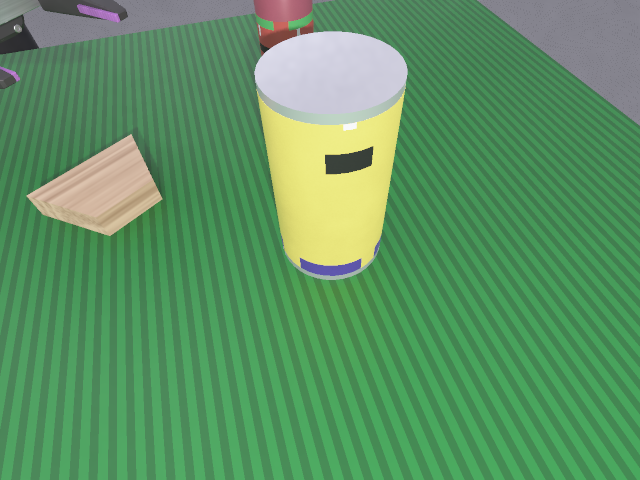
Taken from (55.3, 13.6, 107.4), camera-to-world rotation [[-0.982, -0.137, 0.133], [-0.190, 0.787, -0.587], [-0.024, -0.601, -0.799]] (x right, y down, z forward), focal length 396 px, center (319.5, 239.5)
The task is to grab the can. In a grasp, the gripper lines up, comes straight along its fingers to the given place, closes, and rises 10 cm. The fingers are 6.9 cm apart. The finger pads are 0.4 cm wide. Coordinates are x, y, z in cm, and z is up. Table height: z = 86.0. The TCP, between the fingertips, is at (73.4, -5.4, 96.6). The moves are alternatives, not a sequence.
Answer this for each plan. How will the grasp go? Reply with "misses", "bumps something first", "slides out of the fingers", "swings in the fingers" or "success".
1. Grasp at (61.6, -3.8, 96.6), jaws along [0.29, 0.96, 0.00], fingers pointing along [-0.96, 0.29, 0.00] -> misses
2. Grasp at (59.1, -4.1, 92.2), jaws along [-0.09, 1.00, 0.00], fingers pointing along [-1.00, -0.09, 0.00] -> bumps something first
